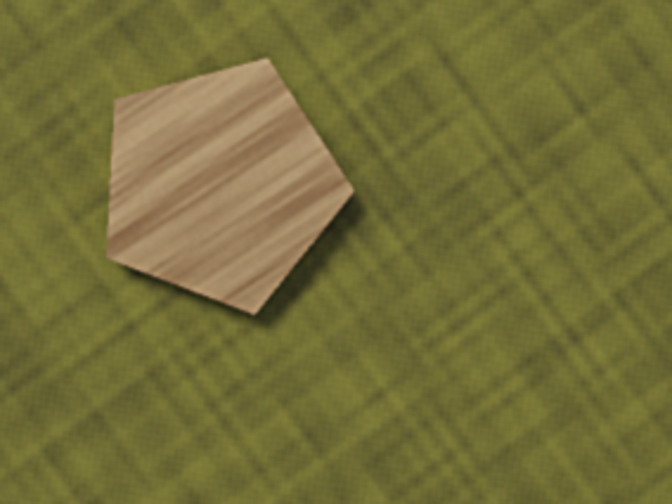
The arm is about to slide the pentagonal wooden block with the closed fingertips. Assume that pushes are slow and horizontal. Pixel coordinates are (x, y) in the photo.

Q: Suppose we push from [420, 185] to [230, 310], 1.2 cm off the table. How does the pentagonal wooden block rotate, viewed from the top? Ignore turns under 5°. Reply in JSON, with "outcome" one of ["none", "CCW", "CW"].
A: {"outcome": "CW"}

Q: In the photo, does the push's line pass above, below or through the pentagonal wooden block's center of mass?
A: Below it

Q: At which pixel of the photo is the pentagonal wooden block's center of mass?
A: [219, 184]

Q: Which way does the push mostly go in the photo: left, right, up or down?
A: left
